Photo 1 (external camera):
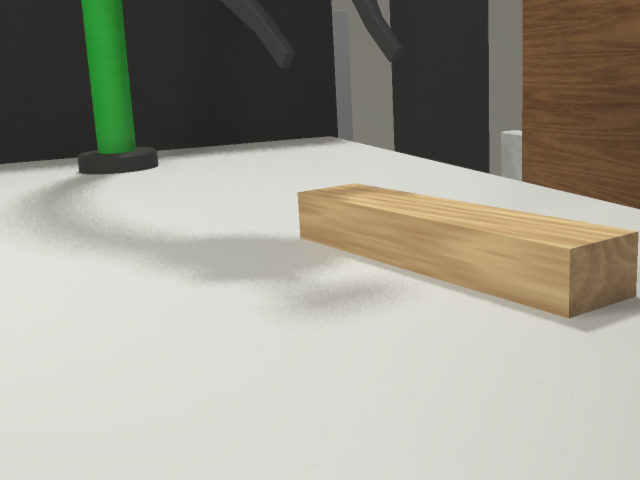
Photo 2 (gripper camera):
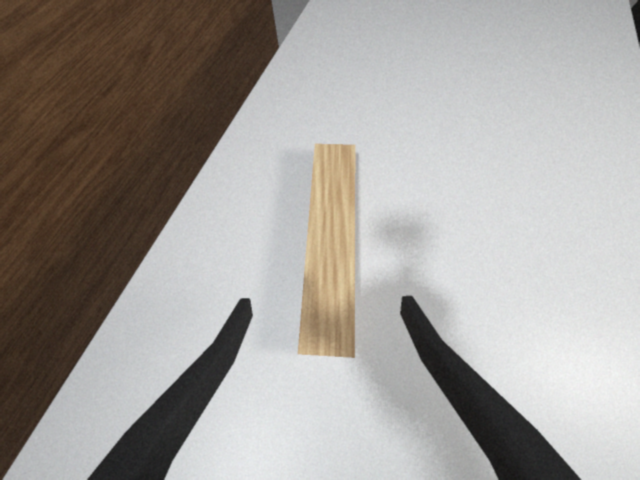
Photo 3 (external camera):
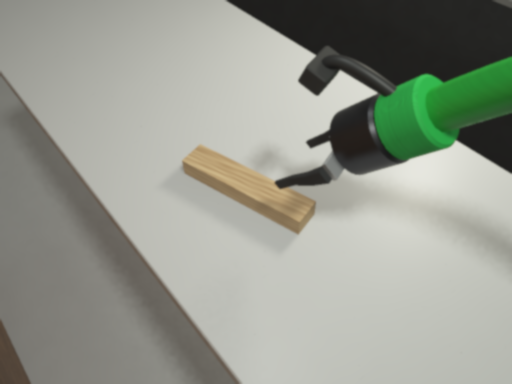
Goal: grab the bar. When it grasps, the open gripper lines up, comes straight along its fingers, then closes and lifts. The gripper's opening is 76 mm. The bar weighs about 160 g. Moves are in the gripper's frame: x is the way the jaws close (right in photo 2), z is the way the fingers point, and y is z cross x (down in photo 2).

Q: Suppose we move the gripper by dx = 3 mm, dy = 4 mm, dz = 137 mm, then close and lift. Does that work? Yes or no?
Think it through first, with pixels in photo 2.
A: Open fingertips: [290, 228] and [364, 226]
Their height above the table: 9 mm
Way in: clear.
The fingers overlap it by 34 mm from their tips.
Width at the pads: 44 mm
Once gripped, the pads press on it head-on.
Weight: about 160 g
Center of mass: [331, 237]
The pads can hold that.
Answer: Yes
